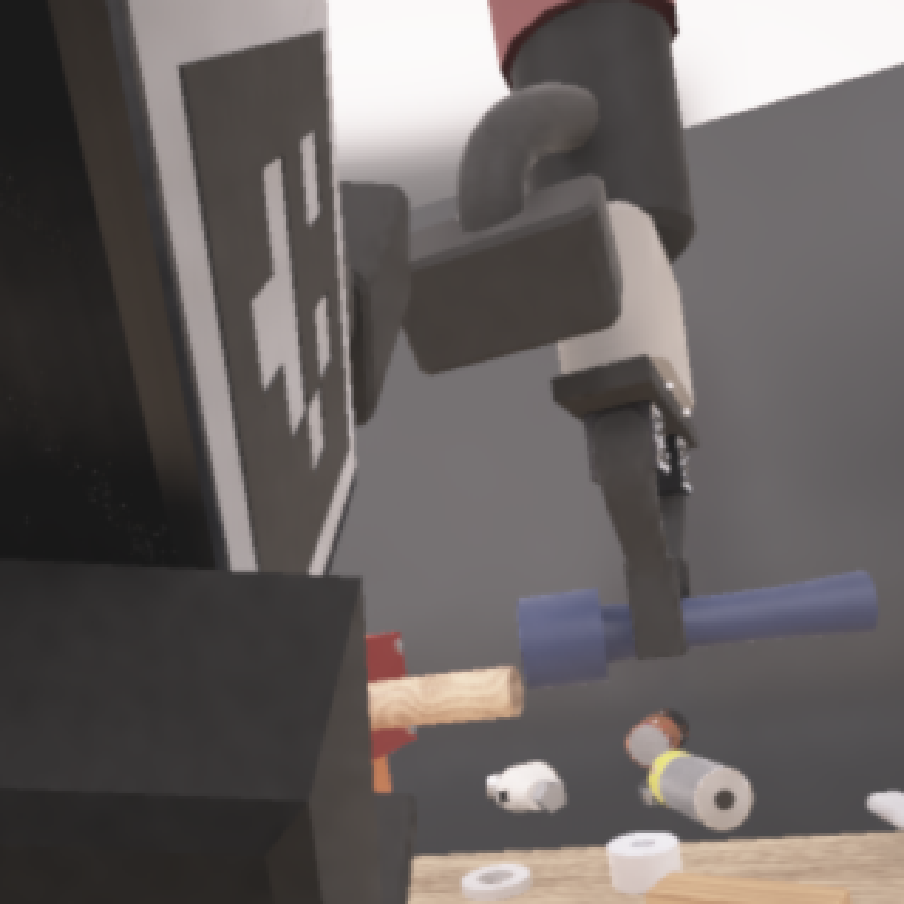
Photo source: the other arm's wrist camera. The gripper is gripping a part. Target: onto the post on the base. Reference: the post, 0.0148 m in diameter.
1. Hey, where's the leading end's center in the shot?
(524, 644)
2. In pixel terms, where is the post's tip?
(515, 690)
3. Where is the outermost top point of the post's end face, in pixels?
(513, 666)
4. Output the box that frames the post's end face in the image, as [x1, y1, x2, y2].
[508, 666, 523, 715]
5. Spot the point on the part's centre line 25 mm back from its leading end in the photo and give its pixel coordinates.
(611, 633)
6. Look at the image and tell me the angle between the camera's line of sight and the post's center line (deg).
74
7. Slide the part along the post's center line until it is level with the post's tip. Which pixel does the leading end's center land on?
(504, 647)
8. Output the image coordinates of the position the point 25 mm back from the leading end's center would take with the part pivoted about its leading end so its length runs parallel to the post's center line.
(610, 633)
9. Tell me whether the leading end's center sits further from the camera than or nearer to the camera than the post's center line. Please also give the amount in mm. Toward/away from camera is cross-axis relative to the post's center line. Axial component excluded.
Hard to tell from this view: probably between 17 mm nearer and 4 mm nearer. I'd look again from closer, or from another side.
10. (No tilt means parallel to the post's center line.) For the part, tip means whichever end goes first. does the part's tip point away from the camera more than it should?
no
